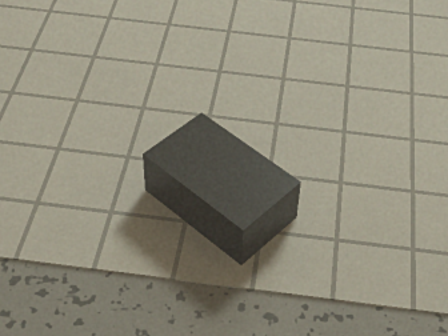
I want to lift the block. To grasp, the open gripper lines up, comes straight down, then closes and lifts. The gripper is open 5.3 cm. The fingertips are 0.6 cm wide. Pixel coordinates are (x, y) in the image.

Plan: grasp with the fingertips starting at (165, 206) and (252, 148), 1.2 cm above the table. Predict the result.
It's held firmly, and lifts cleanly.
